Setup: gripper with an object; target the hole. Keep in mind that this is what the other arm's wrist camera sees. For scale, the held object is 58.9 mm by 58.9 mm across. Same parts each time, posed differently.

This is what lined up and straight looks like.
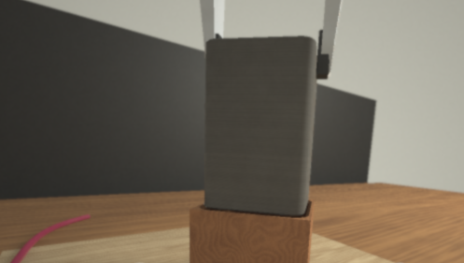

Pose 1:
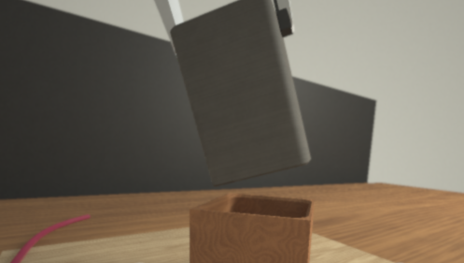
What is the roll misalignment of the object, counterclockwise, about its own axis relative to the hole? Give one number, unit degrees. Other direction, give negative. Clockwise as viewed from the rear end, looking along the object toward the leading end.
0

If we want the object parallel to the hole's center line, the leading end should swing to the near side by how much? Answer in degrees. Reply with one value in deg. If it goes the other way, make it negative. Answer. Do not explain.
-2

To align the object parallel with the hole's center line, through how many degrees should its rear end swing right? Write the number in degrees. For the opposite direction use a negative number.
17

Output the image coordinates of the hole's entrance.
(261, 203)
